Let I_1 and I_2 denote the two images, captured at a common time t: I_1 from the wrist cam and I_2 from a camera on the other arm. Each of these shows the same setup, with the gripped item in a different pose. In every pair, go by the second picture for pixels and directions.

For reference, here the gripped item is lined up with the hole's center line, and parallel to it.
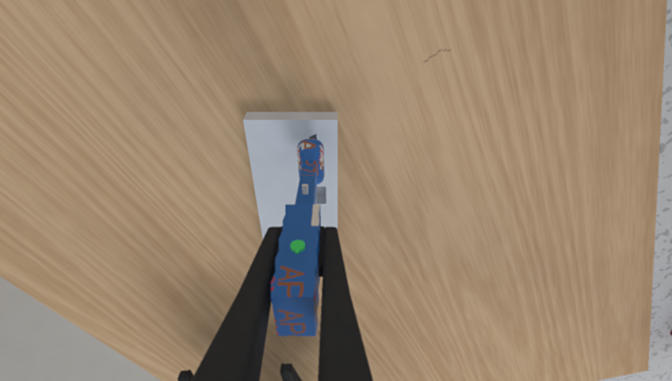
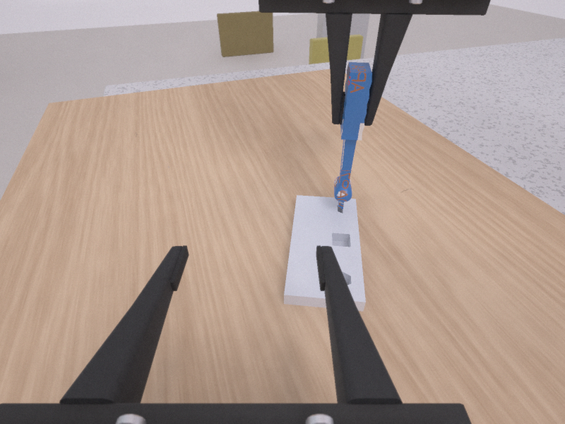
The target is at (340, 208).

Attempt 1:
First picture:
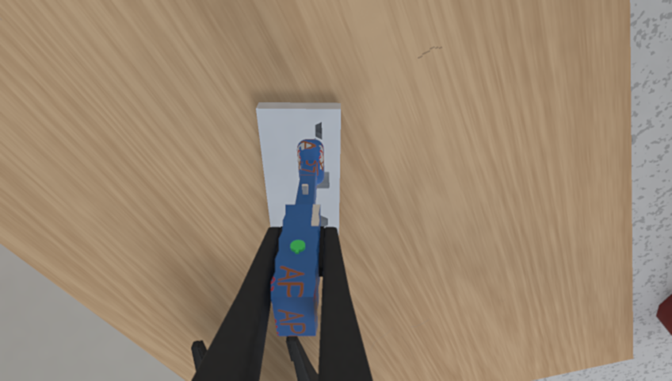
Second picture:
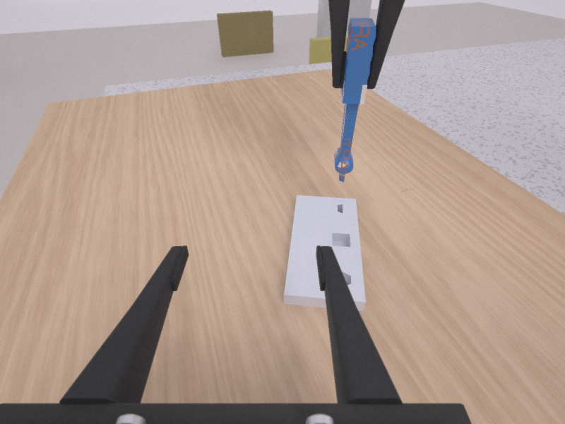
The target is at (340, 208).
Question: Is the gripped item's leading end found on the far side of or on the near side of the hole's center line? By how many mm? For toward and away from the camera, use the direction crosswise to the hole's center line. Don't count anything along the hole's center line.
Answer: 2.7 mm to the far side

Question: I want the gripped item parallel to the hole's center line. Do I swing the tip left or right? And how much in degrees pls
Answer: 0 degrees

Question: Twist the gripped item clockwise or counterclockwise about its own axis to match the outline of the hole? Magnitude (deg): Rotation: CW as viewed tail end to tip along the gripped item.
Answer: 1 degree clockwise
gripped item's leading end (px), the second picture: (341, 178)
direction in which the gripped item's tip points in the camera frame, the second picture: [0.01, 0.74, 0.67]

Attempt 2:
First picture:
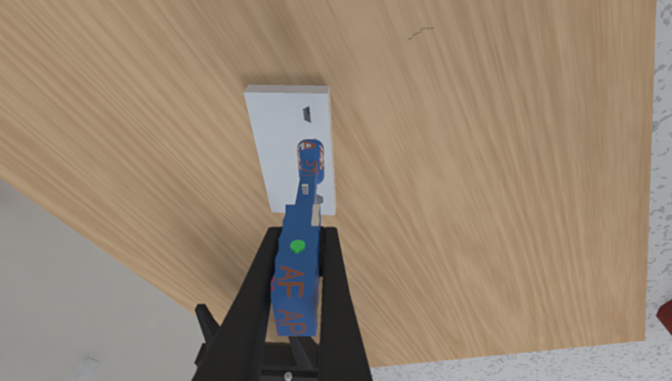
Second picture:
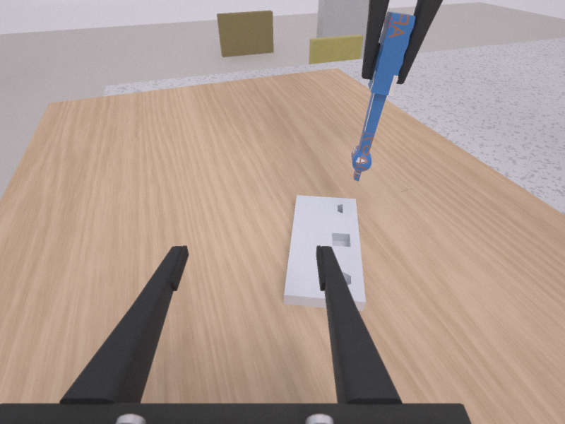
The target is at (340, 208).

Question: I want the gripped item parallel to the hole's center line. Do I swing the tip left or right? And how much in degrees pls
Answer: 5 degrees right

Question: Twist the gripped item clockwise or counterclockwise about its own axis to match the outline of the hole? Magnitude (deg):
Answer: 2 degrees counterclockwise
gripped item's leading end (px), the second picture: (355, 177)
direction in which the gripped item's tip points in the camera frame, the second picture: [-0.11, 0.82, 0.56]

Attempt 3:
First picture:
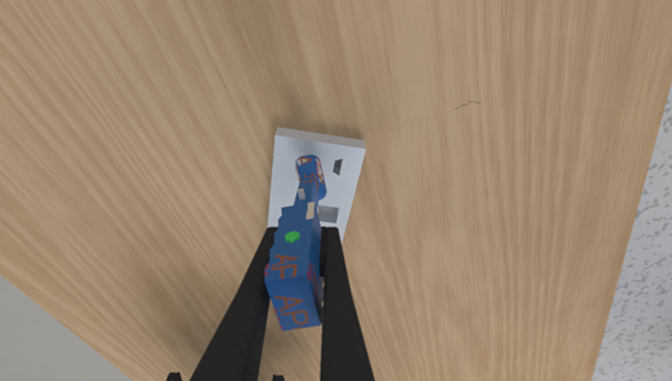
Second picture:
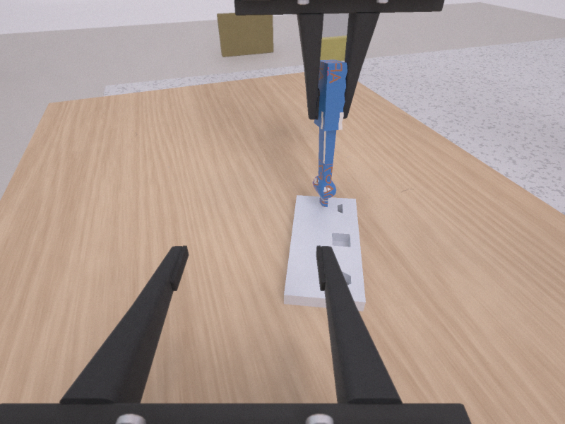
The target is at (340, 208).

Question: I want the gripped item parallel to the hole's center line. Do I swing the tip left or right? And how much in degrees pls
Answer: 2 degrees left

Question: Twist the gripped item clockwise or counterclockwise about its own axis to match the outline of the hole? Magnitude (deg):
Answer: 20 degrees clockwise
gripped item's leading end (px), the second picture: (323, 204)
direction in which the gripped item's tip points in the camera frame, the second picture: [0.01, 0.86, 0.51]

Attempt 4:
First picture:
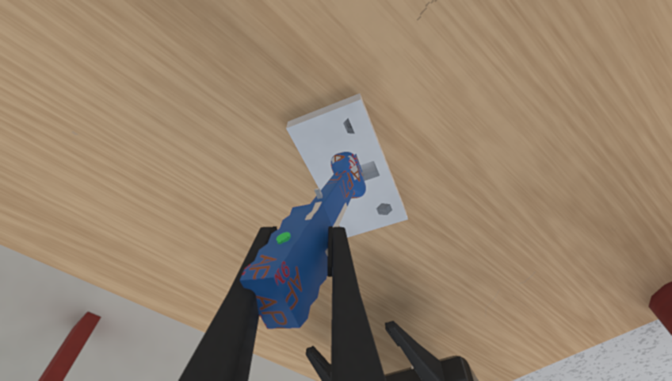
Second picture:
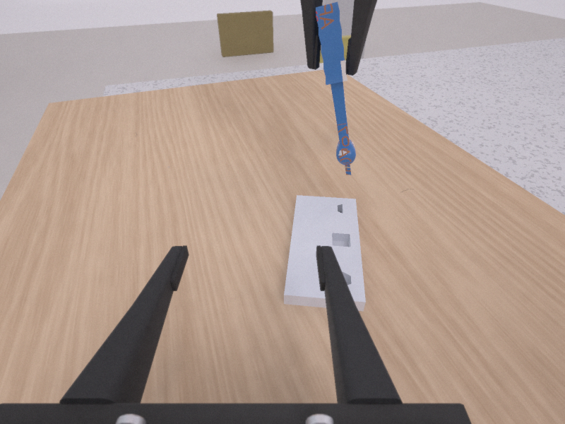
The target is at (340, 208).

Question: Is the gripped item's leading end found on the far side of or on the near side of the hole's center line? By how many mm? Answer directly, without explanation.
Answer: 3.0 mm to the near side

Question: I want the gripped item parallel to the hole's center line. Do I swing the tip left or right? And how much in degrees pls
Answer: 15 degrees left

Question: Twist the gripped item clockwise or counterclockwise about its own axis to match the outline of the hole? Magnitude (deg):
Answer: 1 degree counterclockwise
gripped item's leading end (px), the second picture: (348, 172)
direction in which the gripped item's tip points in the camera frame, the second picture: [0.21, 0.88, 0.43]
